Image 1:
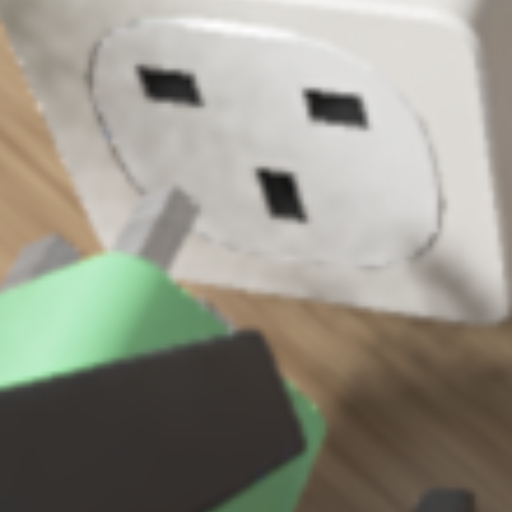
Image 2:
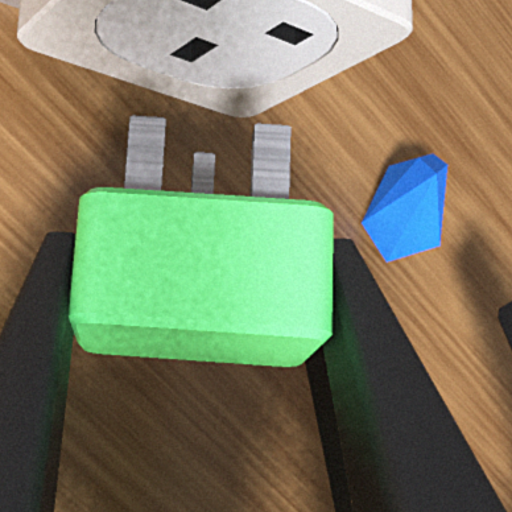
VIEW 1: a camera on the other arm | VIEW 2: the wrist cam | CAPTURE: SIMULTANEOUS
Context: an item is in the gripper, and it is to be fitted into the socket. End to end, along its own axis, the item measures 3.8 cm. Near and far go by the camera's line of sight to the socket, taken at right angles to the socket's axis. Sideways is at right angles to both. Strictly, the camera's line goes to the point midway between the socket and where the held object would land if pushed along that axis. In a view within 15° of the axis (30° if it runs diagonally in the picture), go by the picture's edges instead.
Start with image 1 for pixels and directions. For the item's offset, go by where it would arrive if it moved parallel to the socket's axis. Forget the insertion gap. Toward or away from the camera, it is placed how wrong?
Too much toward the camera

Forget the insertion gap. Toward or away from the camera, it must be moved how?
Away from the camera

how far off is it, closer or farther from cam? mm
closer, 0.7 mm

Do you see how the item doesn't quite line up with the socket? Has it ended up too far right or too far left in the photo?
It's ended up too far left.

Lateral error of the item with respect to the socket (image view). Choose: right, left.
Left

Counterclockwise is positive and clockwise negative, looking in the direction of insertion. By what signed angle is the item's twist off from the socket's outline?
+32°
